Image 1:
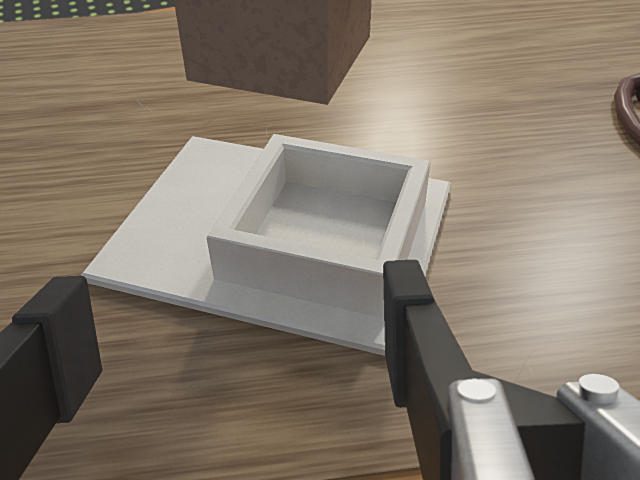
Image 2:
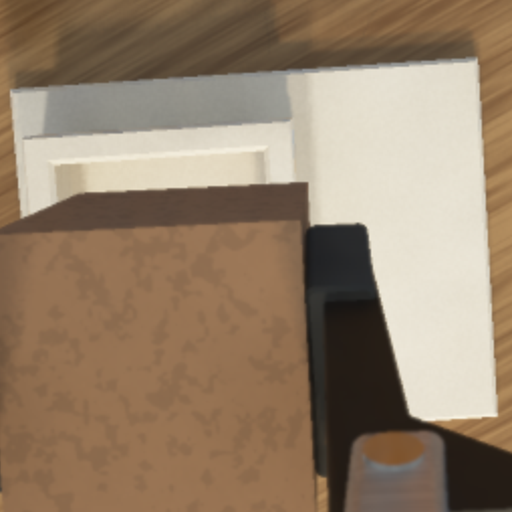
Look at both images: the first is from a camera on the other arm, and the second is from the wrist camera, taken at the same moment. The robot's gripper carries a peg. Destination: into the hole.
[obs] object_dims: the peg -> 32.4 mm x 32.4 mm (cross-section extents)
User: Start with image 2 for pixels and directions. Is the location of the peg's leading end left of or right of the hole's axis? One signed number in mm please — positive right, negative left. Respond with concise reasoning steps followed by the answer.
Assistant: Leading end at (200, 300), hole at (166, 262)
Gap along the axis ≈ 38.3 mm
Pushed straight in, it lands at (222, 260)
Its miss has a component of 56.2 px right
Scale that way ≈ 5.68 px/mm
Offset = 56.2 / 5.68 = 9.9 mm
=> 9.9
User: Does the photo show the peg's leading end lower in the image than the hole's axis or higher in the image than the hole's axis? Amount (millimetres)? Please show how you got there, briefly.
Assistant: Leading end at (200, 300), hole at (166, 262)
Gap along the axis ≈ 38.3 mm
Pushed straight in, it lands at (222, 260)
Its miss has a component of 2.2 px up in the image
Scale that way ≈ 5.65 px/mm
Offset = 2.2 / 5.65 = 0.4 mm
=> higher, 0.4 mm
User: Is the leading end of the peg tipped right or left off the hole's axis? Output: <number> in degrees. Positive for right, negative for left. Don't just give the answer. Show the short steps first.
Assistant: Leading end at (200, 300)
30 mm back along its center line: (171, 349)
If it were straight, that would be at (173, 348)
The difference has a component of 2.0 px left
At about 8.61 px/mm, that's 2.0 / 8.61 = 0.2 mm
Its tail end leans asin(0.2 / 30) = 0° that way
=> 0
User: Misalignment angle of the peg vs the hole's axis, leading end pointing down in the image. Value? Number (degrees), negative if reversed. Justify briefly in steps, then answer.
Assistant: Leading end at (200, 300)
30 mm back along its center line: (171, 349)
If it were straight, that would be at (173, 348)
The difference has a component of 1.4 px down in the image
At about 8.51 px/mm, that's 1.4 / 8.51 = 0.2 mm
Its tail end leans asin(0.2 / 30) = 0° that way
=> 0
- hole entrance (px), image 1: (325, 195)
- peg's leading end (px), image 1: (282, 57)
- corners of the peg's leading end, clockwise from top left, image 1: (245, 18), (369, 36), (327, 105), (186, 80)
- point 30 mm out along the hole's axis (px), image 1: (323, 96)
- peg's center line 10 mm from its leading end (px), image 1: (280, 15)
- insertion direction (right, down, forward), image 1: [0.02, 0.73, 0.68]
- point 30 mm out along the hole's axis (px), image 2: (139, 293)
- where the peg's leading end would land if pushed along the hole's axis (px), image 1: (290, 188)
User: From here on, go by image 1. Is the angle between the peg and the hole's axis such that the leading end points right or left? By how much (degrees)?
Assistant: left, 1 degree
